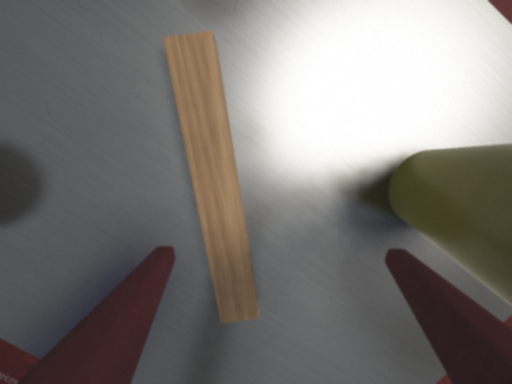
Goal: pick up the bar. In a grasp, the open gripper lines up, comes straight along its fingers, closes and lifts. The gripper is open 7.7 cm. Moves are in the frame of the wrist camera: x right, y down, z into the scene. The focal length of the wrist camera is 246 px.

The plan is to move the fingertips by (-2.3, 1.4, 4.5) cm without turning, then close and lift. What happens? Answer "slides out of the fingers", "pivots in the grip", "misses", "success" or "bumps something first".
misses
